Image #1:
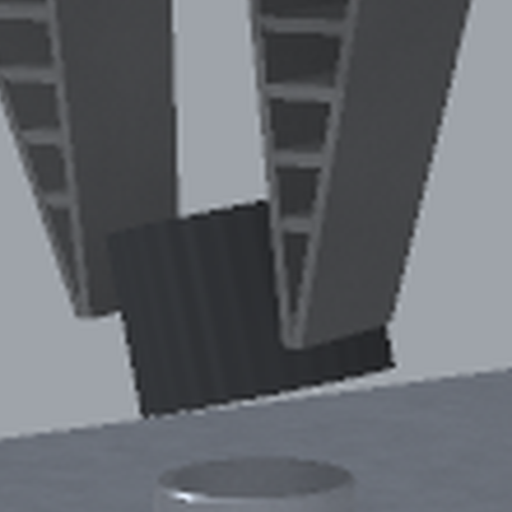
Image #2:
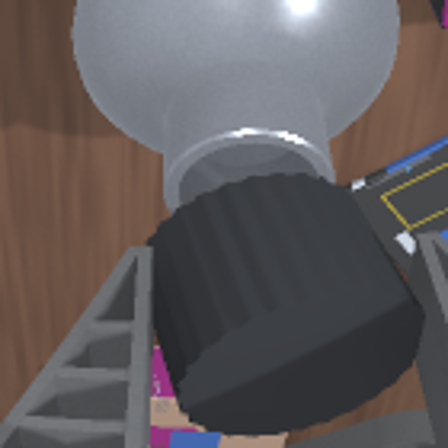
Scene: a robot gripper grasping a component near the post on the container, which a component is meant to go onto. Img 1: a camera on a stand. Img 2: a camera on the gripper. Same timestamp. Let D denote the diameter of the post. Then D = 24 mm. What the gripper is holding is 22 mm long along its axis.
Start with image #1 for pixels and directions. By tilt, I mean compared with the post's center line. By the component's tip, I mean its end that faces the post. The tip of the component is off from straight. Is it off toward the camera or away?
toward
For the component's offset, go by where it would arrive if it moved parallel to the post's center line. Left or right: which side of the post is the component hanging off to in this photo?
right
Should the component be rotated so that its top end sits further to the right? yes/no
yes
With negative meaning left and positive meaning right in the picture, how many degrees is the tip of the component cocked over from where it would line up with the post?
10°
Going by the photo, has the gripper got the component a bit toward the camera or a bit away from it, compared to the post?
A bit away from the camera, 1.8 mm.
